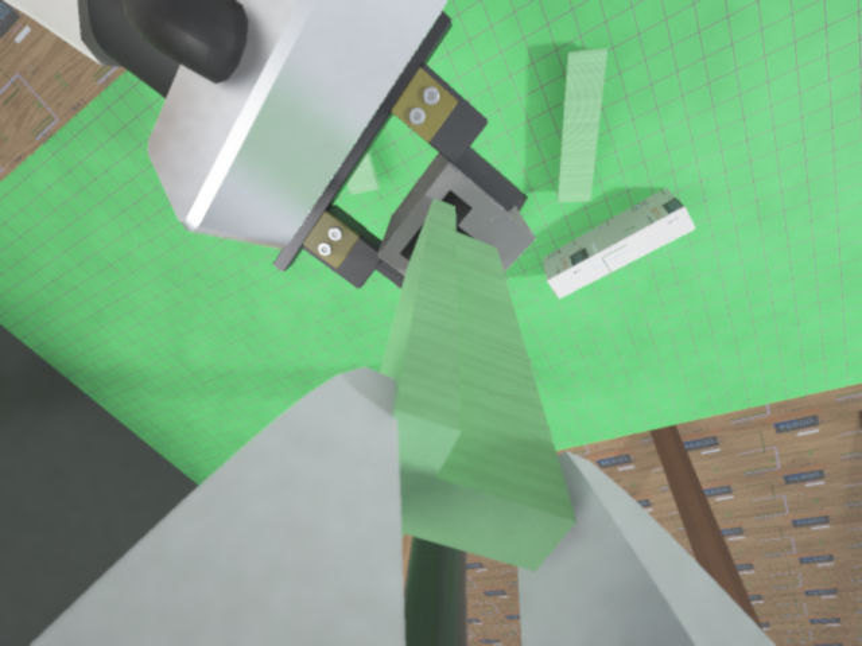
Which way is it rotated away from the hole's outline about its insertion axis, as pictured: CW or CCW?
CCW
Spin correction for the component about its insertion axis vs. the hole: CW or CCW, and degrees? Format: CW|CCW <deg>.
CW 17.1
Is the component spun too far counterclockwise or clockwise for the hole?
Counterclockwise
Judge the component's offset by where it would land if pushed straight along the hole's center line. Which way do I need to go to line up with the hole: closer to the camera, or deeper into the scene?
Deeper into the scene.
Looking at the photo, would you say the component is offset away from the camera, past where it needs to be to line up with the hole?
No
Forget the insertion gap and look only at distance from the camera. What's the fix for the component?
Move it away from the camera.
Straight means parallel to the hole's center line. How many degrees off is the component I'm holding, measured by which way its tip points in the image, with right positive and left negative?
1.7°
